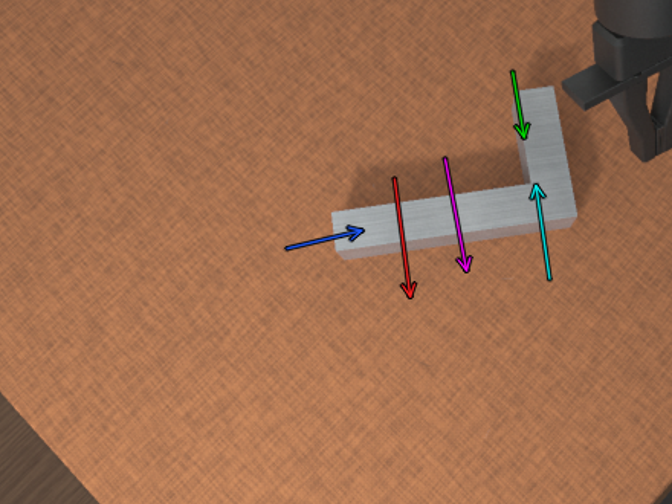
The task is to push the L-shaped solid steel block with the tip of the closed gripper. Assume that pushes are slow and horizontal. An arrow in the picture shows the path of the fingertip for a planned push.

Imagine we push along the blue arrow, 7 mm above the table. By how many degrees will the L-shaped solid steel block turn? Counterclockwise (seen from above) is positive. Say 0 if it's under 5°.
0
